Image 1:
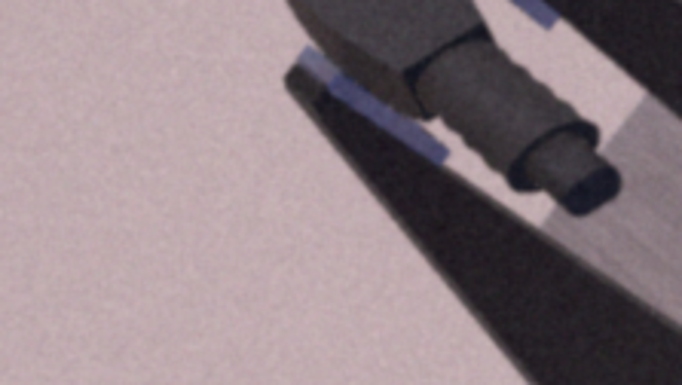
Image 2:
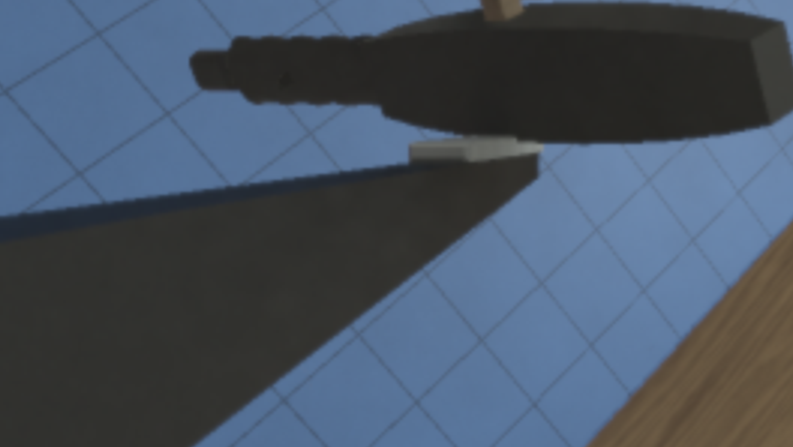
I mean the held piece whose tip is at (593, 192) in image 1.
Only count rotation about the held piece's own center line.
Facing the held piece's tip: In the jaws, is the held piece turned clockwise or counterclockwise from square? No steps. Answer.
clockwise
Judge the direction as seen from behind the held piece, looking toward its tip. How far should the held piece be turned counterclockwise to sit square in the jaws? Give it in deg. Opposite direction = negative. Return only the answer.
-21
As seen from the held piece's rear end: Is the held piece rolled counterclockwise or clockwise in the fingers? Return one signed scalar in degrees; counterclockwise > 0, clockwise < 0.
+21
